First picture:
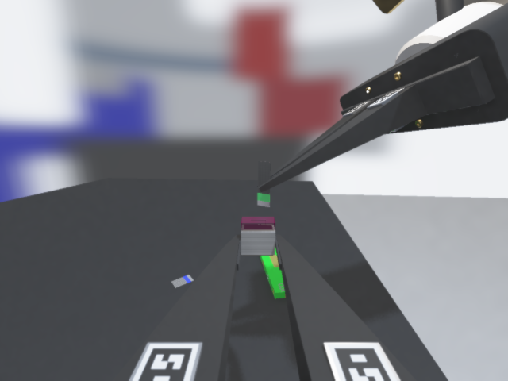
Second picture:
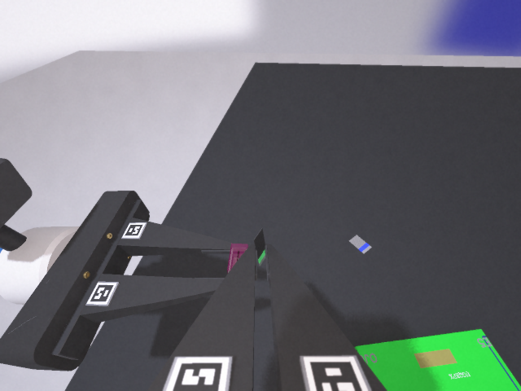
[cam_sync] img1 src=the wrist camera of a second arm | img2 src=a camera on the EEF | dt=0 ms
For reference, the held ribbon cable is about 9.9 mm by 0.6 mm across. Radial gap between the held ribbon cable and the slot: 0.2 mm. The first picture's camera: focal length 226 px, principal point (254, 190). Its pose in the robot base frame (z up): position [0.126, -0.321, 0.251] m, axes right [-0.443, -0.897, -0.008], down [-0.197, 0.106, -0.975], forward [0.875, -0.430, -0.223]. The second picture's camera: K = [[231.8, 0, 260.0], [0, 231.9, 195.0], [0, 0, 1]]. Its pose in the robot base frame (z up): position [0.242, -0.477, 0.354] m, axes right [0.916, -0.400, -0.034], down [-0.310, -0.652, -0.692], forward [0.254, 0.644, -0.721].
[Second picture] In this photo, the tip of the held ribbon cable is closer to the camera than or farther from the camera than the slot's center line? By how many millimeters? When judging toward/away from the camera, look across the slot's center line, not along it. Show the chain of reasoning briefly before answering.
The second picture: leading end at (263, 260), slot at (238, 256)
The first picture: leading end at (263, 206), slot at (258, 219)
Let g be the gap along the axis, d the offset away from the second picture's camera, and s the offset to the right in the second picture
s ≈ 18.5 mm
In the second picture it looks -5.5 mm out along the axis: 0.48 g + 0.87 d - 0.09 s = -5.5
In the first picture it looks 10.4 mm out along the axis: 0.95 g - 0.05 d + 0.31 s = 10.4
Solving: g = 4.5 mm, d = -6.9 mm
Answer: 6.9 mm closer
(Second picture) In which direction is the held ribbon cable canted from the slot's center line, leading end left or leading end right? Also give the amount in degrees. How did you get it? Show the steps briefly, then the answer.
Leading end at (263, 260)
30 mm back along its center line: (258, 237)
If it were straight, that would be at (263, 237)
The difference has a component of 5.1 px left
At about 1.58 px/mm, that's 5.1 / 1.58 = 3.2 mm
Its tail end leans asin(3.2 / 30) = 6° that way, so its leading end points right
Answer: 6° right
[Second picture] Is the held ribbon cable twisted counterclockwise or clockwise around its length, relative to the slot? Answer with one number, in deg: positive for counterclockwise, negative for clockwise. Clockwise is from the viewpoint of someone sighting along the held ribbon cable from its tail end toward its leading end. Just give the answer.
-29
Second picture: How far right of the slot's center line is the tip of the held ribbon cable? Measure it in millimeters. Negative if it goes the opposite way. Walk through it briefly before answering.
Leading end at (263, 260), slot at (238, 256)
Gap along the axis ≈ 4.6 mm
Pushed straight in, it lands at (263, 263)
Its miss has a component of 24.9 px right
Scale that way ≈ 1.34 px/mm
Offset = 24.9 / 1.34 = 18.6 mm
Answer: 18.6
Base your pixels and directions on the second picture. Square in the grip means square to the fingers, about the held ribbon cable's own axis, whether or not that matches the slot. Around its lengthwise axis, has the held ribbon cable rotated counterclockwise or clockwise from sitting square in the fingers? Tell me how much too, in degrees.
32° clockwise
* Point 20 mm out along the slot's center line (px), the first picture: (258, 191)
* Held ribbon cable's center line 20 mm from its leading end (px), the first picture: (263, 180)
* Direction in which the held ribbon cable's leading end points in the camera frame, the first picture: [-0.01, 0.96, 0.29]
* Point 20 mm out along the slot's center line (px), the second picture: (236, 242)
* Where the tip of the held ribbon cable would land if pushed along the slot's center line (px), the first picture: (263, 211)
